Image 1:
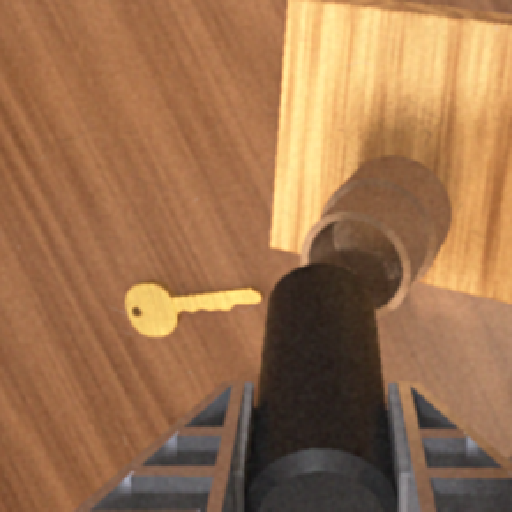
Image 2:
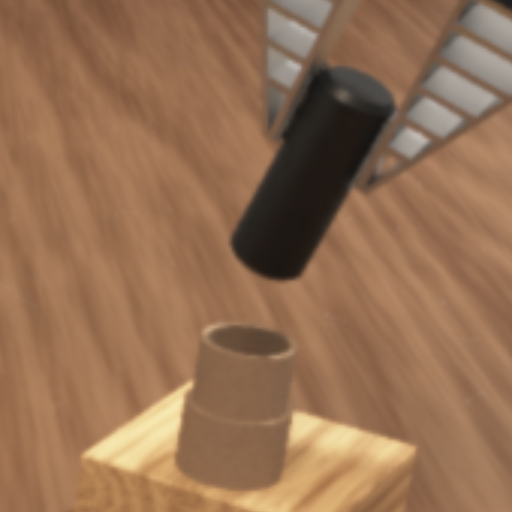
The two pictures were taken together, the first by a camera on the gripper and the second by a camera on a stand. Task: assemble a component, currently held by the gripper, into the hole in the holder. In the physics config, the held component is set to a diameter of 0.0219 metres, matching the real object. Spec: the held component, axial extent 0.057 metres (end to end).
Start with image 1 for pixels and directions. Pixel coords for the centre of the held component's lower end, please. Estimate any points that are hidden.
(320, 306)
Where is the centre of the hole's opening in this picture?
(354, 266)
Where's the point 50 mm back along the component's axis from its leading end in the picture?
(321, 489)
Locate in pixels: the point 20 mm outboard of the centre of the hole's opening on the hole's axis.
(325, 304)
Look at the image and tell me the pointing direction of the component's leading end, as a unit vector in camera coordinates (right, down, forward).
[0.02, -0.29, 0.96]
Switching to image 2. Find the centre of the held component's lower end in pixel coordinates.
(263, 261)
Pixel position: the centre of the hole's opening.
(249, 340)
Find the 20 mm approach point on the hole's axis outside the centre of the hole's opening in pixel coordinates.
(260, 272)
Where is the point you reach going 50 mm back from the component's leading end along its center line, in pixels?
(349, 107)
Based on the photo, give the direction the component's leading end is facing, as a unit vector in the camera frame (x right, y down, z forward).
[-0.31, 0.74, 0.59]
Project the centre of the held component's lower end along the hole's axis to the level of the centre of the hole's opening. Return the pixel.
(250, 339)
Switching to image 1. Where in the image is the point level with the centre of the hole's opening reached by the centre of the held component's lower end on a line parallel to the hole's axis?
(354, 261)
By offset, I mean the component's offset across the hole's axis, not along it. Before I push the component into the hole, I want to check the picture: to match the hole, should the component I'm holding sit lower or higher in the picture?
lower
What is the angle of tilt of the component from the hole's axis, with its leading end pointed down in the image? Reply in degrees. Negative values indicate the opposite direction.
-4
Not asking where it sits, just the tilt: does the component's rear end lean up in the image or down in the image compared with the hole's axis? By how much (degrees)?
down, 4 deg
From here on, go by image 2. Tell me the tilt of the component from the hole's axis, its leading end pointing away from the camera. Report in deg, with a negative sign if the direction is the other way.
10
